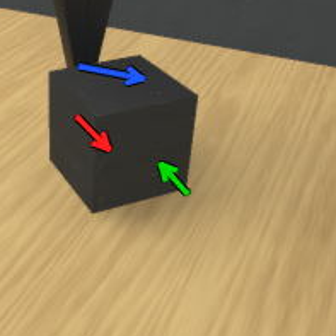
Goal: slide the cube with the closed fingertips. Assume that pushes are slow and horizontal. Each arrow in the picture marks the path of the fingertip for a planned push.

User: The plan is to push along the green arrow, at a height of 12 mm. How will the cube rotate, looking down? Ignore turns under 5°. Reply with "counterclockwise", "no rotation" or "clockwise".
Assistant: counterclockwise
